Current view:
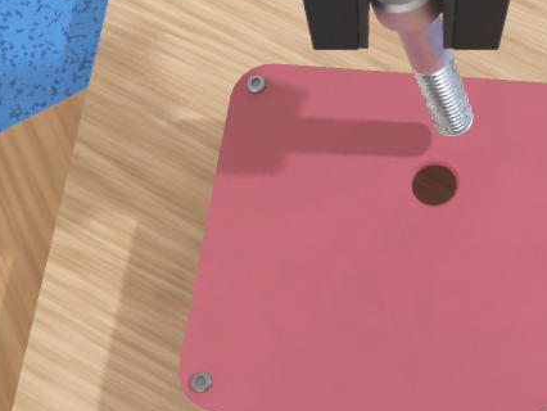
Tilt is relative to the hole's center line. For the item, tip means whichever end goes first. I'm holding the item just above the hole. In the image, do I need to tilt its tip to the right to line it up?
No
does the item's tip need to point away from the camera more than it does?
yes
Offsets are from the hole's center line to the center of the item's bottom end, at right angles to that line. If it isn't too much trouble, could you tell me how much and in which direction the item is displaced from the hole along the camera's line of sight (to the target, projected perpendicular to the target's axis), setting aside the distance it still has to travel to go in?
9.5 mm away from the camera
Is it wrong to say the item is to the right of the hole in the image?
No
